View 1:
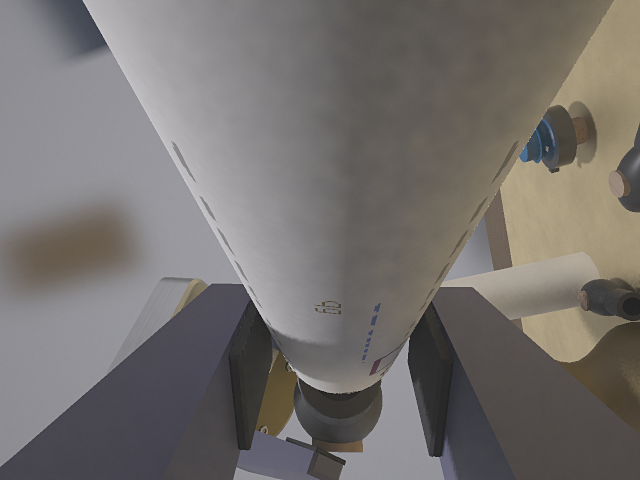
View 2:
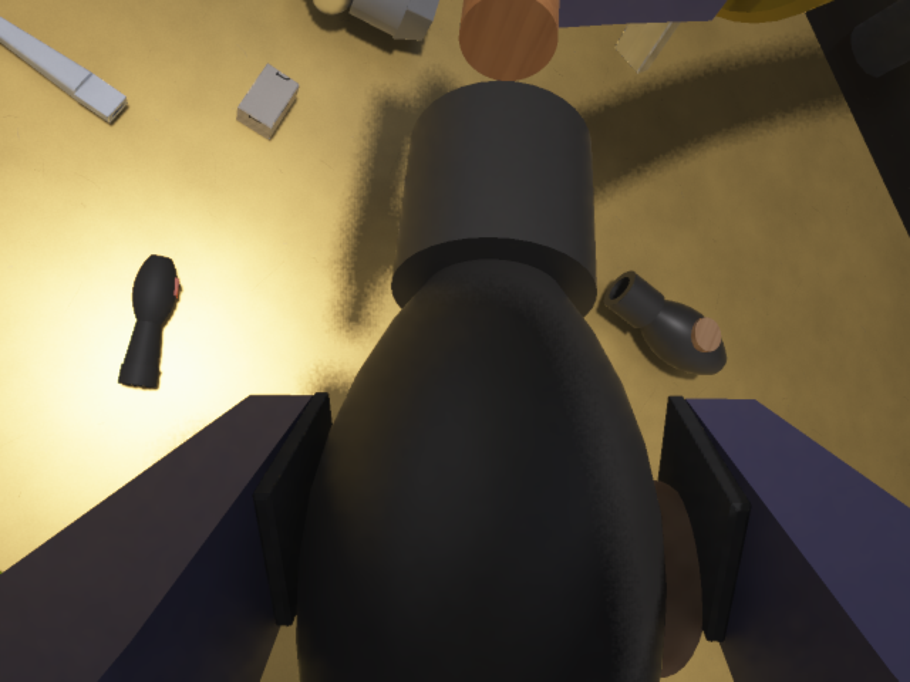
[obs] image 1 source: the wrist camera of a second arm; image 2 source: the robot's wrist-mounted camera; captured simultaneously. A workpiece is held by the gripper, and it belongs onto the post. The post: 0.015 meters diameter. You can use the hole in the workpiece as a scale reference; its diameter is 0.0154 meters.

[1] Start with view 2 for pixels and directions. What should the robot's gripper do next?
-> It's lined up and straight, so push it straight on.
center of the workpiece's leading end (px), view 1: (339, 372)
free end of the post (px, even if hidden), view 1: (339, 356)
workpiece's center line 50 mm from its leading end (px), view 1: (337, 398)
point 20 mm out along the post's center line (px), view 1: (339, 370)
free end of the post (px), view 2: (508, 40)
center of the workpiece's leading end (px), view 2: (499, 153)
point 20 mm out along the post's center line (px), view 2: (499, 140)
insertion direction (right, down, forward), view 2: [0.10, -0.90, 0.43]
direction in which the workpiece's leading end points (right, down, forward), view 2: [0.07, -0.90, 0.43]
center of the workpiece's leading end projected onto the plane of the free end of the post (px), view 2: (508, 40)
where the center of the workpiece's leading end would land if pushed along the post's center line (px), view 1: (339, 356)
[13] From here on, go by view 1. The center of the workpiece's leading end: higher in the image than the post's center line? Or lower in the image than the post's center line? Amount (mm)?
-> lower, 0.1 mm
